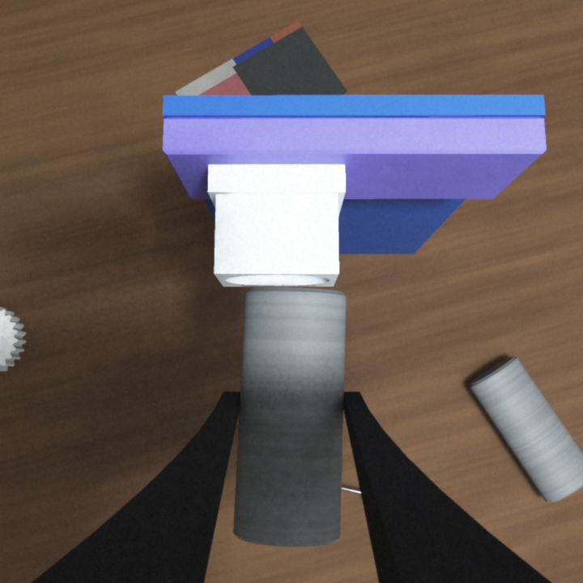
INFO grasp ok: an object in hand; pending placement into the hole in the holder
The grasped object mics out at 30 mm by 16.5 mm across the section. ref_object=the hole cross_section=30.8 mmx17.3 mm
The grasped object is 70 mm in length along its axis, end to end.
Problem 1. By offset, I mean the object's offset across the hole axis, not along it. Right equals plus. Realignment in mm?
-5.3 mm
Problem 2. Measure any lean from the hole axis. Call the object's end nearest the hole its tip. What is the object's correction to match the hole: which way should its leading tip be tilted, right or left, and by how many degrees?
Left, 2 degrees
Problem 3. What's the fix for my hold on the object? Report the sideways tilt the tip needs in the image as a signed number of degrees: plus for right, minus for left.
-2°
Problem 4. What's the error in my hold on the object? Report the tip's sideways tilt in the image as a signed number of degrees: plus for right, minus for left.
2°
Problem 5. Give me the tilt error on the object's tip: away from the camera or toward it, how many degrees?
Toward the camera, 2°
